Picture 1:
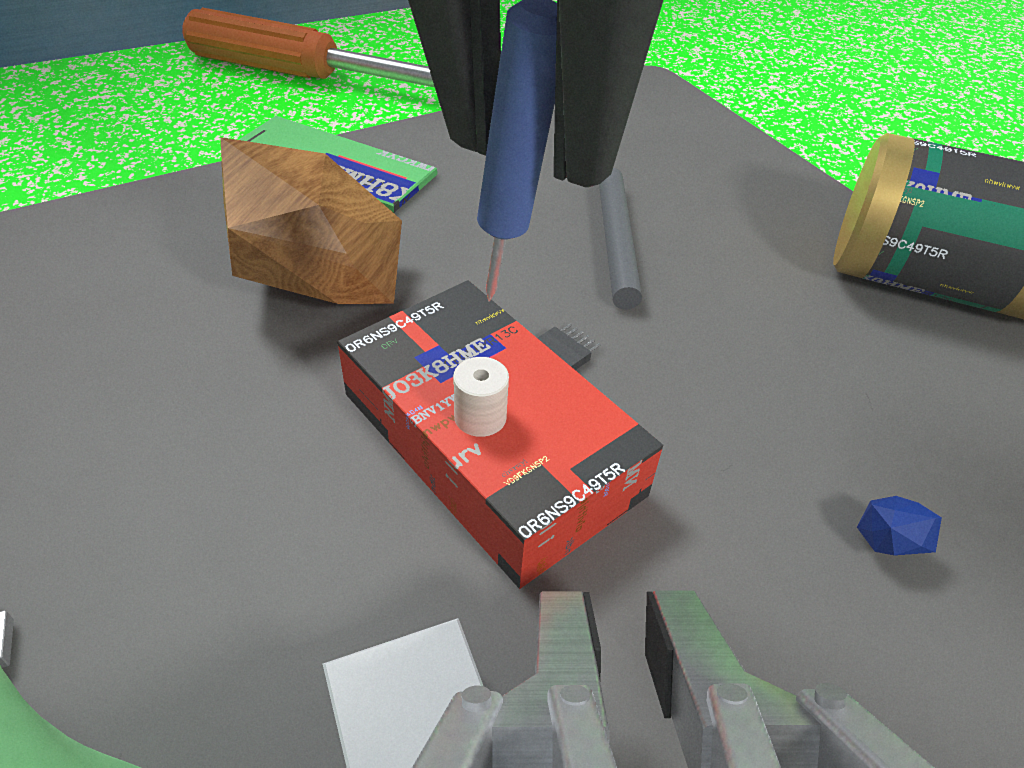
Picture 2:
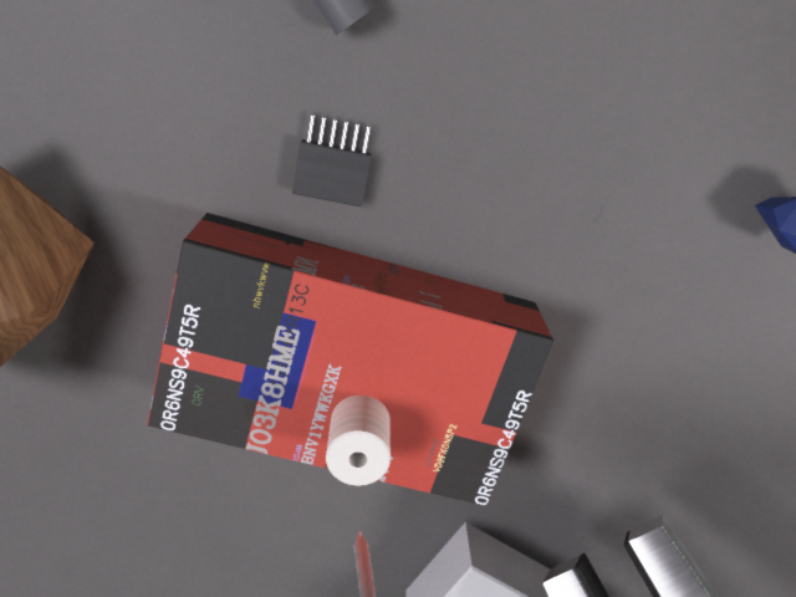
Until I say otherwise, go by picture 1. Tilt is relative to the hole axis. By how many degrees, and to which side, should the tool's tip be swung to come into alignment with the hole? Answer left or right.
6 degrees, right
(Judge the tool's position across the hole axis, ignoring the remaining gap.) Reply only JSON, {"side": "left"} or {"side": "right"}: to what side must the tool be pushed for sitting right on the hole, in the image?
{"side": "left"}
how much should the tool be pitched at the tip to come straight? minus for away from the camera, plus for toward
+4°
